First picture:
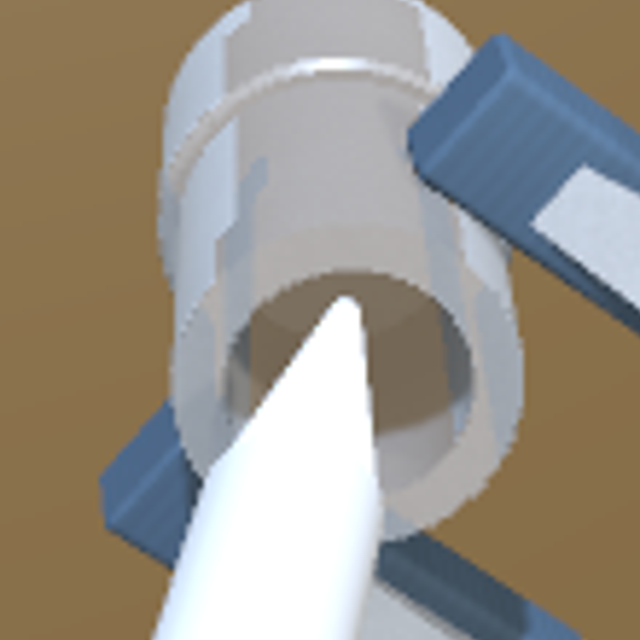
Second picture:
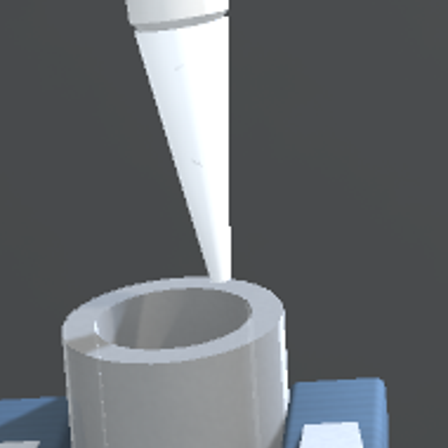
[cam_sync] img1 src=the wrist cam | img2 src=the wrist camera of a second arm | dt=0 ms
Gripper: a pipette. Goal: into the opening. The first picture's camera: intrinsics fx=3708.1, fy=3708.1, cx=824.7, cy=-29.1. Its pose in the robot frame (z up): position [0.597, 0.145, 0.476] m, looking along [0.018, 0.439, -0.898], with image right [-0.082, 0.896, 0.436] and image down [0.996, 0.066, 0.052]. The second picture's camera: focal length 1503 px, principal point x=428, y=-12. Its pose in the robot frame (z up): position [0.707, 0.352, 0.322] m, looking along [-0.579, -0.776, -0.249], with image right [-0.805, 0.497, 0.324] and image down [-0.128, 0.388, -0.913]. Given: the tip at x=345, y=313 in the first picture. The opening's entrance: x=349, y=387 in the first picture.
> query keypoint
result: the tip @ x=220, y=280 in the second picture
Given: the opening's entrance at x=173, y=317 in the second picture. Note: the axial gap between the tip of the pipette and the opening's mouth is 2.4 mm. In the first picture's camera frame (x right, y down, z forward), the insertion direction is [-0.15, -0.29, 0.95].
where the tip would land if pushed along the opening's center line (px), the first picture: x=344, y=300
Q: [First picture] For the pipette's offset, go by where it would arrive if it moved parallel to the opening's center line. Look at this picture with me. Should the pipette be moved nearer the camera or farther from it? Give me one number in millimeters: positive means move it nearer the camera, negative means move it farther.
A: -6.2 mm
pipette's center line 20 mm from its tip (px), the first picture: x=310, y=444
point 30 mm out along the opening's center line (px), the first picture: x=363, y=588
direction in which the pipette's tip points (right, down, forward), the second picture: [0.14, 0.99, 0.09]
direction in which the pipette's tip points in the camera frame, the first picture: [-0.02, -0.31, 0.95]
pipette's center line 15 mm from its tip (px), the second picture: x=199, y=146
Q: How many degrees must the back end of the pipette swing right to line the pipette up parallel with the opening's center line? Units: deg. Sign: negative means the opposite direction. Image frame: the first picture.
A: 7.6
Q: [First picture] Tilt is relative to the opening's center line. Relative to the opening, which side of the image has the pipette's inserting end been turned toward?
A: Right
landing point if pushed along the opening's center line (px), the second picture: x=221, y=300
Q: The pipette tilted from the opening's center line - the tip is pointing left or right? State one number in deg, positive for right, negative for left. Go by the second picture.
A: 4.7
